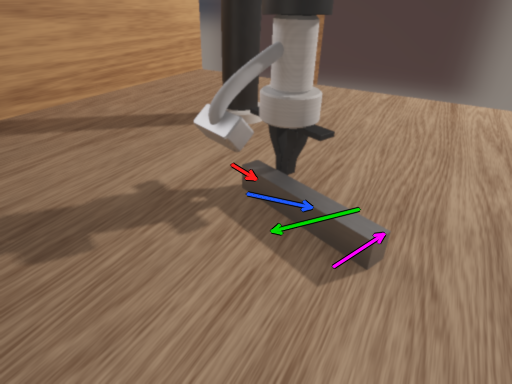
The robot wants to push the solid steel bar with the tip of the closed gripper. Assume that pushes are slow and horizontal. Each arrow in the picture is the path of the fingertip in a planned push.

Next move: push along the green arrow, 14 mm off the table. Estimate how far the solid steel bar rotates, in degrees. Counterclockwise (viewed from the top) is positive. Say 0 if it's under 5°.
-44
